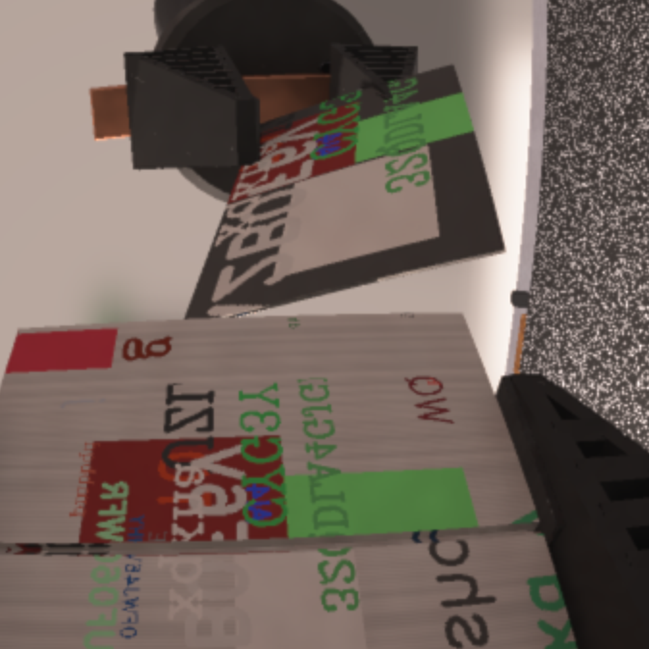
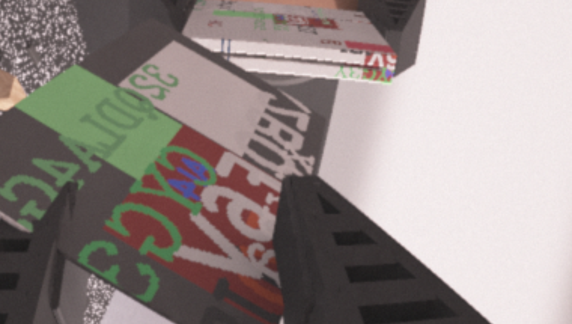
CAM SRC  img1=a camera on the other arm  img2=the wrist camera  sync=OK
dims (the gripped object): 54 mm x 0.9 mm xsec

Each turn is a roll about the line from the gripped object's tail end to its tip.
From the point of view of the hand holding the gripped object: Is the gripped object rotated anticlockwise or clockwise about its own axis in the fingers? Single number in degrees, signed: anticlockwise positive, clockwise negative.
-26
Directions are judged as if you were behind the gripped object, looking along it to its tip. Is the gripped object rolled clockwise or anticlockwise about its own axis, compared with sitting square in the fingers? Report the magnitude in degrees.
Clockwise, 26°
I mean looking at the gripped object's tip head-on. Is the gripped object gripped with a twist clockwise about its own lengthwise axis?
No
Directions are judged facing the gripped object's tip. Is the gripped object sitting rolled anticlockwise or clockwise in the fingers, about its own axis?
Anticlockwise
